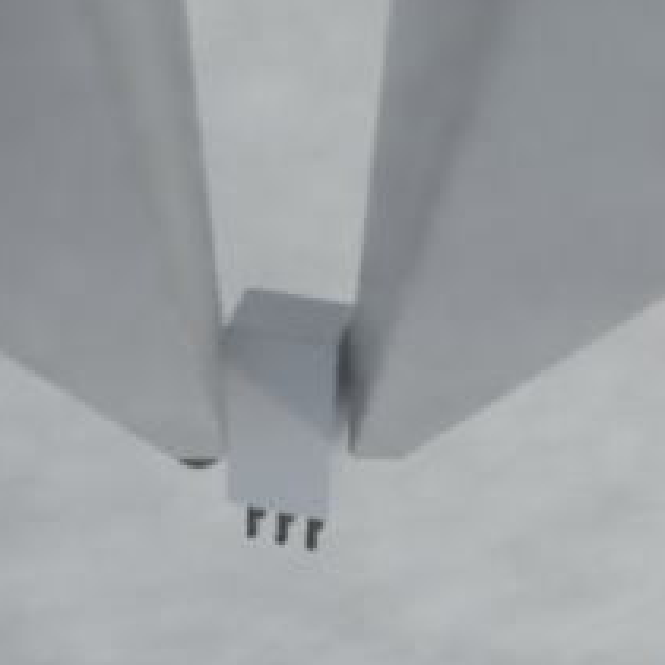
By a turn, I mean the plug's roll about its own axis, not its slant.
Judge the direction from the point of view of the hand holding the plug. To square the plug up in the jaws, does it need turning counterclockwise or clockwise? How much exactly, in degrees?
Counterclockwise, 15.2 deg
